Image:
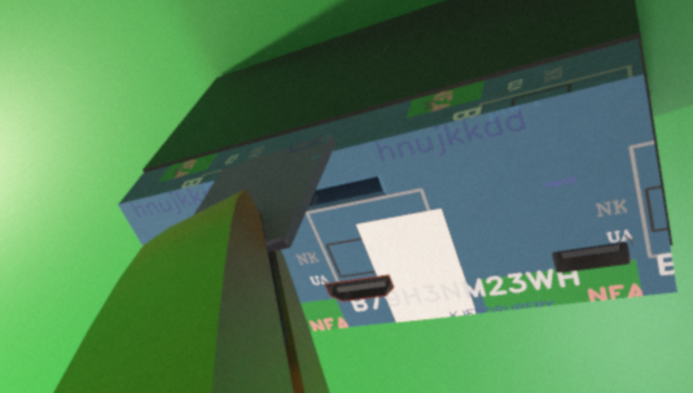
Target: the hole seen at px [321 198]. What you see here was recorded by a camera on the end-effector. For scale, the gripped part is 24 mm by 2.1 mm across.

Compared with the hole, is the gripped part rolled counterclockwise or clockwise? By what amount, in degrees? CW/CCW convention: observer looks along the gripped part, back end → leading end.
counterclockwise, 3°

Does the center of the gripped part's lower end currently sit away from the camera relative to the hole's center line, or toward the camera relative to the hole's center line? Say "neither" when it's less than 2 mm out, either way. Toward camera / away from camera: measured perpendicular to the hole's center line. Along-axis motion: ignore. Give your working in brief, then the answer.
Leading end at x=276, y=156, hole at x=321, y=198
Gap along the axis ≈ 7.9 mm
Pushed straight in, it lands at x=288, y=135
Its miss has a component of 41.2 px toward the camera
Scale that way ≈ 4.19 px/mm
Offset = 41.2 / 4.19 = 9.8 mm
=> toward
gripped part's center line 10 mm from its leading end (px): x=261, y=184
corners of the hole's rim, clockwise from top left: x=263, y=202, x=377, y=178, x=383, y=192, x=270, y=216
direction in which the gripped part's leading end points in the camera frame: [0.33, -0.63, 0.70]
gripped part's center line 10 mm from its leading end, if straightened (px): x=260, y=184
